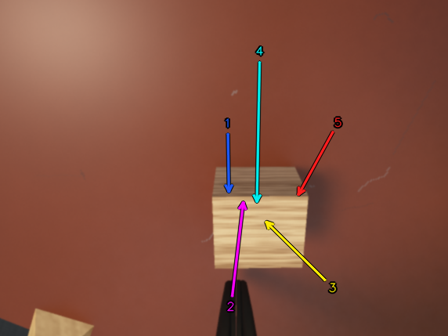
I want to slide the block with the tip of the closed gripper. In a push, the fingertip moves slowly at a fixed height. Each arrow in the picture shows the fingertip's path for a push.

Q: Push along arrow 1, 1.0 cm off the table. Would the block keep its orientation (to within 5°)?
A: No
